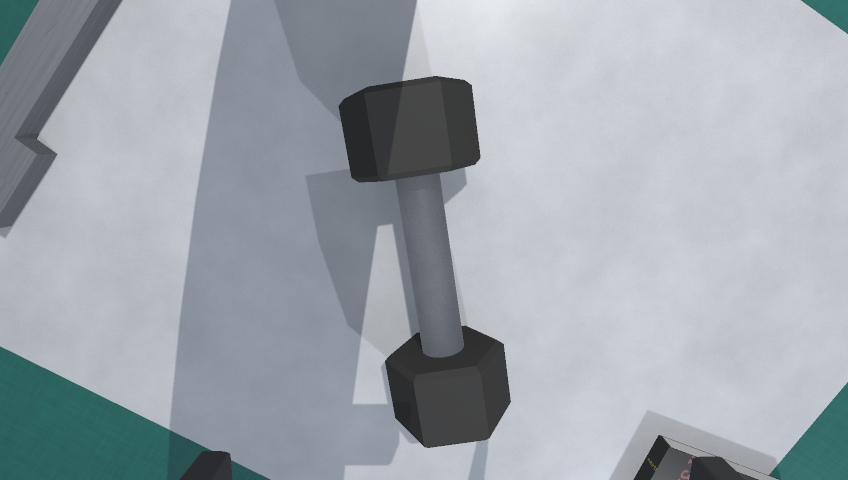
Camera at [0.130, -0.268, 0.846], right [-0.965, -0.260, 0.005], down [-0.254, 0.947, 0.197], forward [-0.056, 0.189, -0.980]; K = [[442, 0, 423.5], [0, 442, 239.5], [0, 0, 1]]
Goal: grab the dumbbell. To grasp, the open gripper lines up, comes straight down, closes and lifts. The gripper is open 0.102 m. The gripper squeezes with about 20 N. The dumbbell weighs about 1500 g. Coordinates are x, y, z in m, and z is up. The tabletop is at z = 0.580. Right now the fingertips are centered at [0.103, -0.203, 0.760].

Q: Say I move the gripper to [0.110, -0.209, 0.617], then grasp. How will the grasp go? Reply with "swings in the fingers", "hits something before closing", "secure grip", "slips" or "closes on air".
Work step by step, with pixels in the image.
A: Open fingertips: [334, 267] and [524, 270]
Their height above the table: 0.037 m
Way in: clear.
The fingers overlap it by 0.005 m from their tips.
They meet a corner or a slope.
That's too steep for friction to hold.
Answer: slips

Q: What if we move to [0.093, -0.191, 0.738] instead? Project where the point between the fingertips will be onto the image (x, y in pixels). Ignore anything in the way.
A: [479, 458]
